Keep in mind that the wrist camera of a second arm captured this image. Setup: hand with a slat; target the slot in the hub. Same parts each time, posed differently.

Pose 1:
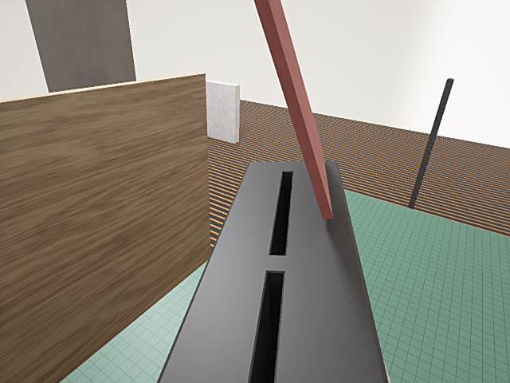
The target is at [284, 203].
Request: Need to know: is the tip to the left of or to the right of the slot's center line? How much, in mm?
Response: right, 12.1 mm
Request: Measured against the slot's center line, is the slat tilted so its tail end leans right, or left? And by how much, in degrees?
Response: left, 16 degrees
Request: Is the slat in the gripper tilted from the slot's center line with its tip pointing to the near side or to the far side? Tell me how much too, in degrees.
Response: far side, 3 degrees
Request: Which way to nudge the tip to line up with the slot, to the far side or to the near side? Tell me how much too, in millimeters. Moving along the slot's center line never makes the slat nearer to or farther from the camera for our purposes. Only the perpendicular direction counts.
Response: near side, 12.4 mm
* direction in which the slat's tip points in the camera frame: [0.34, 0.83, 0.44]

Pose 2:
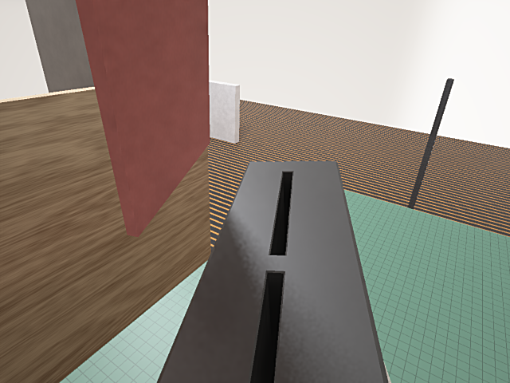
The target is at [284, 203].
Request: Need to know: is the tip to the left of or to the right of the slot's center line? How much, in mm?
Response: left, 30.2 mm
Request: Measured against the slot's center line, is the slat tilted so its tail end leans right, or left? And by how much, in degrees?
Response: right, 7 degrees
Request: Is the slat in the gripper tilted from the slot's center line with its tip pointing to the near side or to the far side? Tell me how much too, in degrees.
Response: far side, 9 degrees
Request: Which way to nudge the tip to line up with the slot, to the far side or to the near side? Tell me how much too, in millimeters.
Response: far side, 0.5 mm
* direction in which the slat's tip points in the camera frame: [-0.07, 0.81, 0.58]

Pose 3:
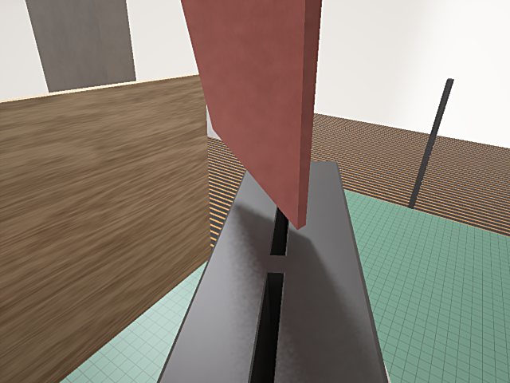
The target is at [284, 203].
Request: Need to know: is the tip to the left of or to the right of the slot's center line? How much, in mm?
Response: left, 8.9 mm
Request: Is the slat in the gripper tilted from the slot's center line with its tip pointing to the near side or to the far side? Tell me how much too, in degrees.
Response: far side, 25 degrees
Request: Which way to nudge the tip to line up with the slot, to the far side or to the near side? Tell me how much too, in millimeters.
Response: near side, 2.2 mm
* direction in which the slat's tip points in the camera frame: [0.09, 0.61, 0.79]

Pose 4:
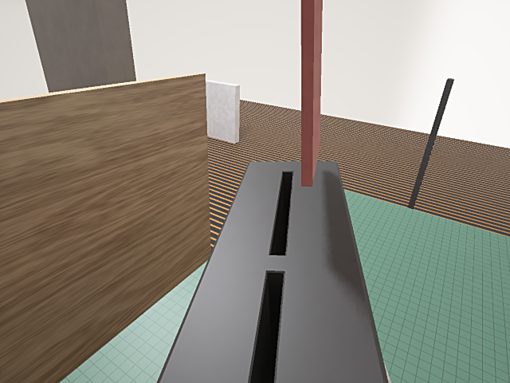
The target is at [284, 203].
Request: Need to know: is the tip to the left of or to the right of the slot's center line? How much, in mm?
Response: right, 8.8 mm
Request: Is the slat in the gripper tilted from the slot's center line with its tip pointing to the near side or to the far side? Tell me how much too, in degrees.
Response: near side, 7 degrees
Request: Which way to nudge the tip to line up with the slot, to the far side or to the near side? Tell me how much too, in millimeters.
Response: near side, 8.3 mm
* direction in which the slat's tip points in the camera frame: [0.05, 0.94, 0.34]

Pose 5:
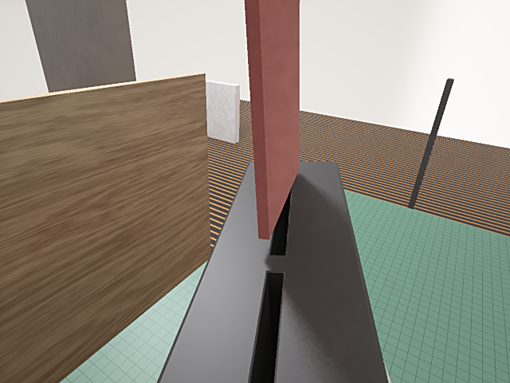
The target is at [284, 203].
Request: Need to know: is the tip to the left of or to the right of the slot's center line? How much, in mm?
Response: left, 0.1 mm
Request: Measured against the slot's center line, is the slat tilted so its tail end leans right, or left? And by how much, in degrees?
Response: 0 degrees
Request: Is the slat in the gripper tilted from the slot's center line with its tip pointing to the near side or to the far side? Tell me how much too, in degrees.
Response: near side, 3 degrees
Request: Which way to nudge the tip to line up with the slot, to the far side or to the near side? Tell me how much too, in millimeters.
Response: far side, 0.1 mm
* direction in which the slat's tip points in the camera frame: [0.06, 0.91, 0.41]

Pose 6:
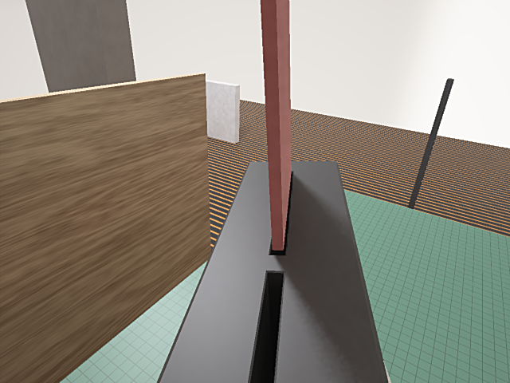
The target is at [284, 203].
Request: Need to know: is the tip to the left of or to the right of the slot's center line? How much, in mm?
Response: 0.0 mm
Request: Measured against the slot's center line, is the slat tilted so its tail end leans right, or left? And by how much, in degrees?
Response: 0 degrees
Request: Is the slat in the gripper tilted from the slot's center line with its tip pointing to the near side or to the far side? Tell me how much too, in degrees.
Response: 0 degrees
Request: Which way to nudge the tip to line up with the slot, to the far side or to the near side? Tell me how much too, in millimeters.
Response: 0.0 mm
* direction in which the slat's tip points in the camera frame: [0.06, 0.89, 0.45]

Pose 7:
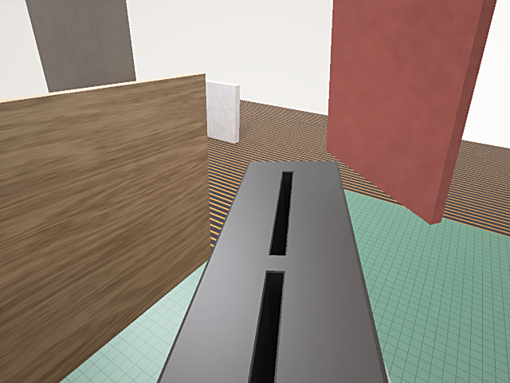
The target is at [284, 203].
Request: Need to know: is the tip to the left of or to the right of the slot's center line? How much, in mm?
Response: right, 24.3 mm
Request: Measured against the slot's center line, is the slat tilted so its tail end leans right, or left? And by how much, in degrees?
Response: 0 degrees
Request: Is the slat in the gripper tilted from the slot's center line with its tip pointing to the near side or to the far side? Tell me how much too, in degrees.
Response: far side, 1 degree
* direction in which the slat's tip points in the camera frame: [0.06, 0.88, 0.47]

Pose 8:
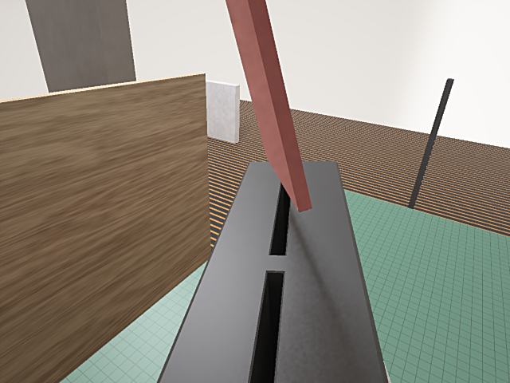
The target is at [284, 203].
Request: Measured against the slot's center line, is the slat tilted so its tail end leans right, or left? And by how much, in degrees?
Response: left, 12 degrees
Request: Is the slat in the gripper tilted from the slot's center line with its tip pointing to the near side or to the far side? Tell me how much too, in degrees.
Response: near side, 7 degrees
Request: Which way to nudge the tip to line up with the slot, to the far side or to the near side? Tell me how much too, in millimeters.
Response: far side, 9.8 mm
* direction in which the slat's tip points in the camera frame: [0.26, 0.91, 0.32]
